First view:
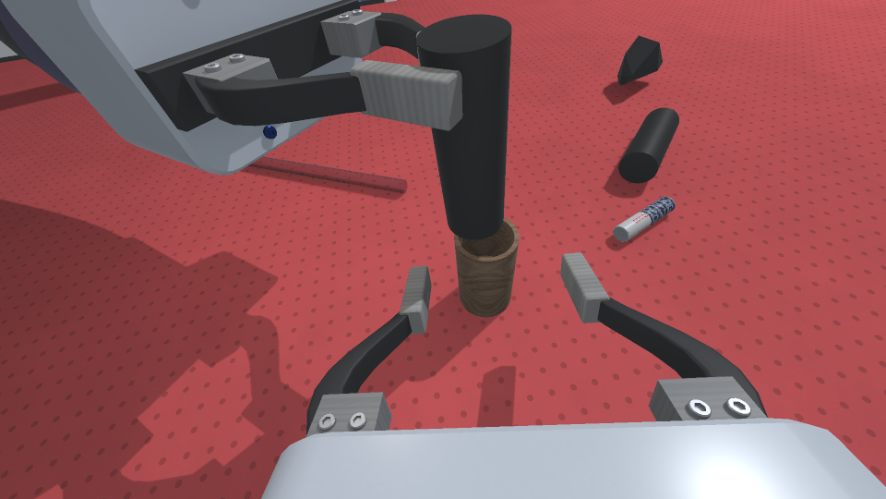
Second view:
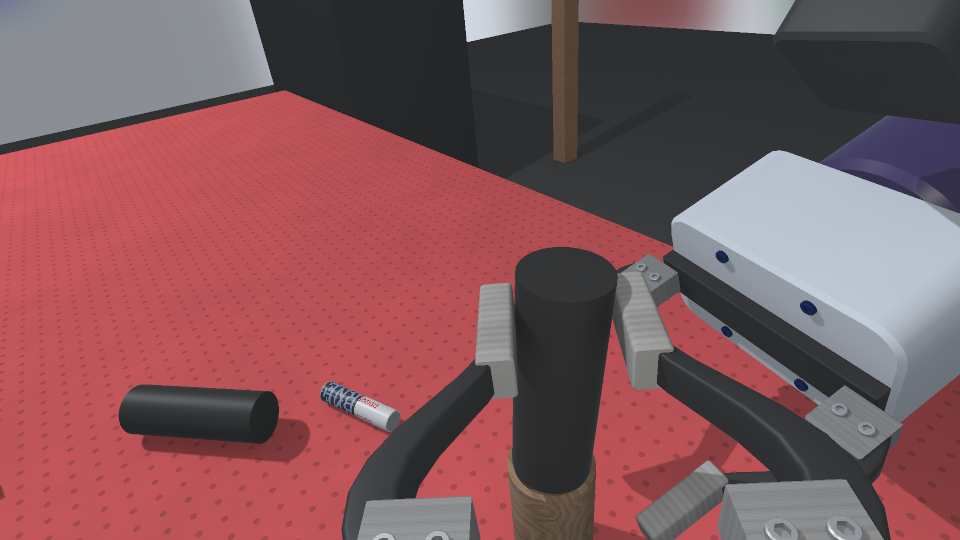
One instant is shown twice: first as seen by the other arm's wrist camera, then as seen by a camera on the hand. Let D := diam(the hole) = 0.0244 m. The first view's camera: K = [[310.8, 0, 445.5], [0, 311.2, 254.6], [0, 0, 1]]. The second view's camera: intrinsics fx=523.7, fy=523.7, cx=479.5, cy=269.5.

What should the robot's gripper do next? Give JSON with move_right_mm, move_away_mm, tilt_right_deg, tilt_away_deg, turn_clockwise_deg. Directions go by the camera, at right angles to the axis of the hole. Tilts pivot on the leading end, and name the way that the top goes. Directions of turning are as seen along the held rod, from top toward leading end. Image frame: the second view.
{"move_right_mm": 0.0, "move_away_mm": 5.4, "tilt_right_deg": -4, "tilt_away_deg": 0, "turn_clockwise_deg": 0}
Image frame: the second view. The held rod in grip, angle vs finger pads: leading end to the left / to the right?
left
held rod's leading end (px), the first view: (475, 218)
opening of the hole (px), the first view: (486, 235)
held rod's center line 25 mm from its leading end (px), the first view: (472, 170)
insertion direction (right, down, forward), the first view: [0.08, 0.63, 0.77]
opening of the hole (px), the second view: (551, 462)
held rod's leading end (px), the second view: (551, 459)
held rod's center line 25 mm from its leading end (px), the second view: (555, 401)
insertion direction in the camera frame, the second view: [0.09, 0.84, 0.53]
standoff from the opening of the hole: 8.5 mm
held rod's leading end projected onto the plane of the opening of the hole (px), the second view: (551, 476)
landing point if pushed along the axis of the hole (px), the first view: (475, 232)
